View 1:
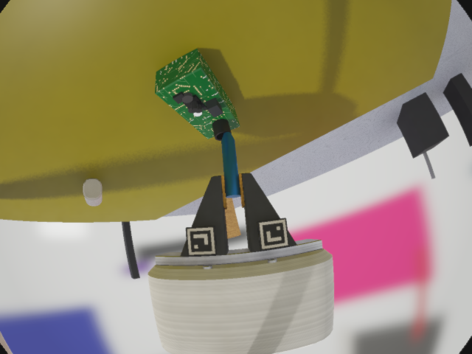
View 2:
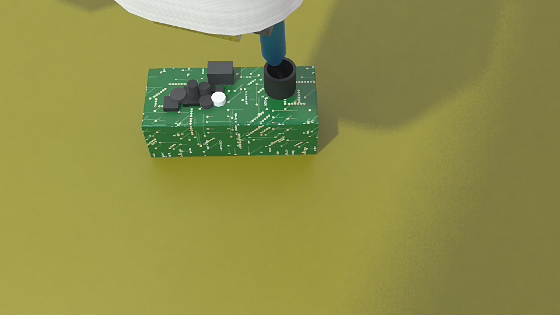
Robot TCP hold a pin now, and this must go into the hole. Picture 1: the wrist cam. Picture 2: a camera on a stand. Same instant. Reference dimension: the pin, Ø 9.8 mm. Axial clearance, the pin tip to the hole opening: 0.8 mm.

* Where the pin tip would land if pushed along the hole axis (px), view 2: [274, 61]
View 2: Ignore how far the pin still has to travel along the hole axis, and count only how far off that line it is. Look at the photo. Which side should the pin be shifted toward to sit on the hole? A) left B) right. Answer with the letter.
B
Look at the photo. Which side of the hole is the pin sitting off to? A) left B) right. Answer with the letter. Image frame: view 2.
A
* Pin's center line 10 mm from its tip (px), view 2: [273, 45]
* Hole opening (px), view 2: [280, 68]
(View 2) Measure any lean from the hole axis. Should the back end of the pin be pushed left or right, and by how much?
Right, 3°
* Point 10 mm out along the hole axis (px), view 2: [279, 51]
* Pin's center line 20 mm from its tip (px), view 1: [229, 158]
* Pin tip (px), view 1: [227, 134]
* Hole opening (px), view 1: [223, 136]
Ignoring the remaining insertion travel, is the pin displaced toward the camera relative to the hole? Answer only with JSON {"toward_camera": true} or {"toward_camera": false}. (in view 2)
{"toward_camera": false}
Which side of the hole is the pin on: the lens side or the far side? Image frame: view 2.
the far side
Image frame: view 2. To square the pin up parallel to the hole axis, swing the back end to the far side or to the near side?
Far side
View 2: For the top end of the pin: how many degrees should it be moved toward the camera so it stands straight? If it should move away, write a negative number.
-7°
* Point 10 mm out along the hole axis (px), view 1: [226, 147]
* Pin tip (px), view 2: [274, 60]
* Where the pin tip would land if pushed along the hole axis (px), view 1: [227, 133]
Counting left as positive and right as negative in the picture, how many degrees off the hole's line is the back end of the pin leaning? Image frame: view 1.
8°
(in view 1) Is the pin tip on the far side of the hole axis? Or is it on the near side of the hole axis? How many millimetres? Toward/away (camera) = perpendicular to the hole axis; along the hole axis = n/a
3.0 mm to the near side
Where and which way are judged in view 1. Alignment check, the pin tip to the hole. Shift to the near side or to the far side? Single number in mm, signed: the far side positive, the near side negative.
+3.0
